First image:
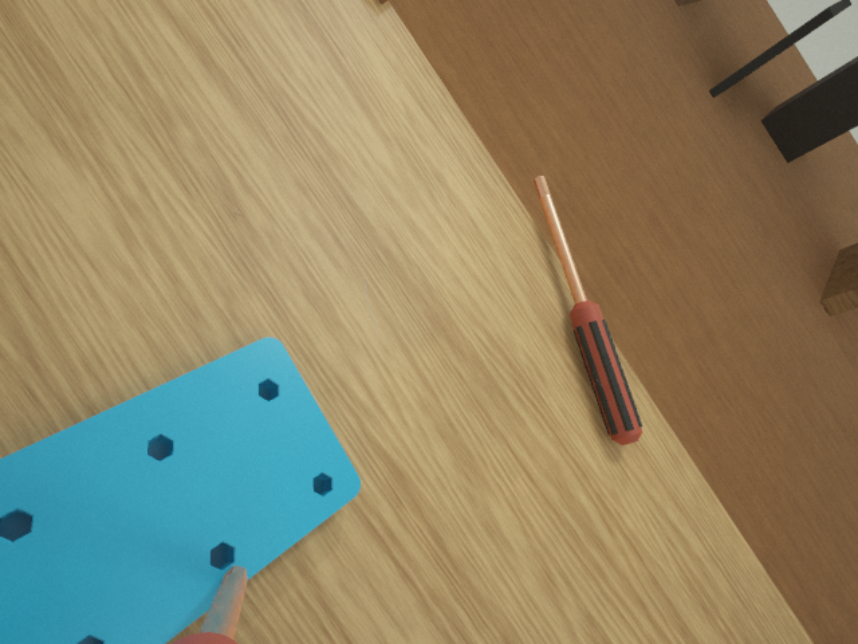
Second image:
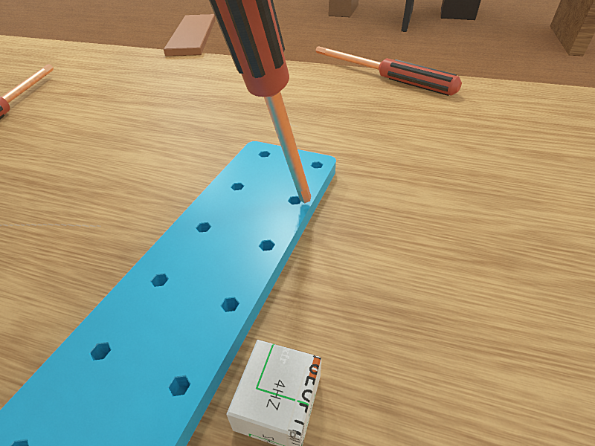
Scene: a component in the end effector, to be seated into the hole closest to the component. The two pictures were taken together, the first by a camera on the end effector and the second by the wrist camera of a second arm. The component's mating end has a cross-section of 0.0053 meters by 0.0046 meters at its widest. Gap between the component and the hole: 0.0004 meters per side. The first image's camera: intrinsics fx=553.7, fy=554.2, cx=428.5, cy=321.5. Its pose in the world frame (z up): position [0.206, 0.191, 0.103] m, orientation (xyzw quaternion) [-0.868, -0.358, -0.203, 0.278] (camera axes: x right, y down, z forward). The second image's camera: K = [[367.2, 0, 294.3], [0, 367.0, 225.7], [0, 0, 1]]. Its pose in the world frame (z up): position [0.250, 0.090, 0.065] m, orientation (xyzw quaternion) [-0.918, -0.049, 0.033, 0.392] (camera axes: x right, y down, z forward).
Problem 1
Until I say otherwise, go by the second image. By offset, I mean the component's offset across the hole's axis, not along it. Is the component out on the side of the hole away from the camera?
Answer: No
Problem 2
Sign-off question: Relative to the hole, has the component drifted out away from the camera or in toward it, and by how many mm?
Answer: In toward the camera, 2.1 mm
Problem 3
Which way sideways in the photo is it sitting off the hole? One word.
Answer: right
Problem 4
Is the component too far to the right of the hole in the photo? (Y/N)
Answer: Y
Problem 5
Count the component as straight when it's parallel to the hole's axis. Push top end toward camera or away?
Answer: away
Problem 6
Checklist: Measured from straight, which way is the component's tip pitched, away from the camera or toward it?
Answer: The tip is pitched 18° away from the camera.
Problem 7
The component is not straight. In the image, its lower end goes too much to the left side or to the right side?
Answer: right
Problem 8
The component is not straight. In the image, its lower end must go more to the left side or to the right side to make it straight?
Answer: left
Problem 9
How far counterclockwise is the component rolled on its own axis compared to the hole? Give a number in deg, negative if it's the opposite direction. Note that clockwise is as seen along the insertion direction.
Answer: 10
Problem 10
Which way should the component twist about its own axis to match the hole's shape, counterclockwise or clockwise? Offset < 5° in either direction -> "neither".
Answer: Clockwise
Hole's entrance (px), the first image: (222,556)
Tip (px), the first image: (236,576)
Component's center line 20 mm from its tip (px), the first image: (229,598)
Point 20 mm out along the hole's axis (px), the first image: (248,554)
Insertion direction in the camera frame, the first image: [-0.55, 0.34, 0.76]
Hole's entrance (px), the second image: (294,200)
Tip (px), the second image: (305,198)
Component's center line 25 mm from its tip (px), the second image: (294,164)
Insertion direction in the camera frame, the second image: [0.02, 0.72, 0.69]
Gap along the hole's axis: 2.5 mm
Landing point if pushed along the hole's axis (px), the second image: (305,203)
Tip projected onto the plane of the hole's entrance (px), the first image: (233,576)
